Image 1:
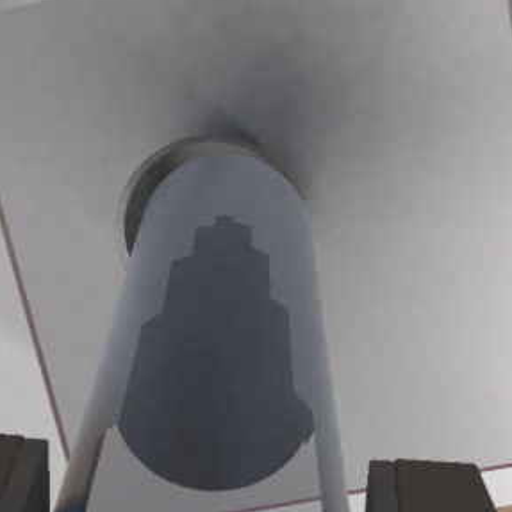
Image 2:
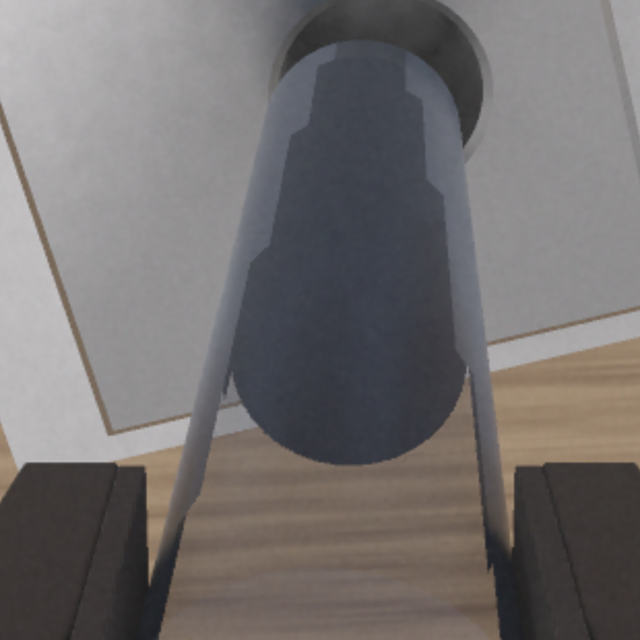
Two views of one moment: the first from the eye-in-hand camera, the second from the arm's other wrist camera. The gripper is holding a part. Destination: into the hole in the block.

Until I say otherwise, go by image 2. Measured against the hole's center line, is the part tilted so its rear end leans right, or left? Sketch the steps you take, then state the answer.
Leading end at [362, 132]
50 mm back along its center line: [351, 307]
If it were straight, that would be at [372, 313]
The difference has a component of 20.3 px left
At about 10.92 px/mm, that's 20.3 / 10.92 = 1.9 mm
Its rear end leans asin(1.9 / 50) = 2° that way, so its leading end points right
Answer: Left
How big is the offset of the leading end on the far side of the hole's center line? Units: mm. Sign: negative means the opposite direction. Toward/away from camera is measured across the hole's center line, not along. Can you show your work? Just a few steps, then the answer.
Image 2: leading end at [362, 132], hole at [380, 95]
Image 1: leading end at [225, 236], hole at [211, 232]
Let g be the gap along the axis, d the offset away from image 2's camera, and s the offset to the right in image 2
s ≈ -2.7 mm
In image 2 it looks 4.1 mm out along the axis: 0.31 g + 0.95 d + 0.02 s = 4.1
In image 1 it looks 0.1 mm out along the axis: 0.26 g - 0.92 d + 0.29 s = 0.1
Solving: g = 8.8 mm, d = 1.5 mm
Answer: +1.5
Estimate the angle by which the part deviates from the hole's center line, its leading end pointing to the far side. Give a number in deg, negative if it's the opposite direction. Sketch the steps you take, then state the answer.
If it were straight, the part would be seen about 19° from end-on
It's seen about 19° from end-on
Its rear end leans 19 - 19 = 0°
Answer: 0
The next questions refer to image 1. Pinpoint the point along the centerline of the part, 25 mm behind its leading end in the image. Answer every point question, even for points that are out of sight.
[221, 290]
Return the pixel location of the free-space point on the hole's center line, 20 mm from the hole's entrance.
[201, 269]
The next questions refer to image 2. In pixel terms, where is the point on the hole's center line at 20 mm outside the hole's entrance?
[386, 150]
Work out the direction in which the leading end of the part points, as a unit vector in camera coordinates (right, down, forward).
[0.04, -0.29, 0.96]
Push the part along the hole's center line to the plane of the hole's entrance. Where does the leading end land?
[360, 108]
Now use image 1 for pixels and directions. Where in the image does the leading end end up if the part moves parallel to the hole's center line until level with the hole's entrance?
[229, 221]
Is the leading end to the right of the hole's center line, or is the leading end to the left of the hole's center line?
Right
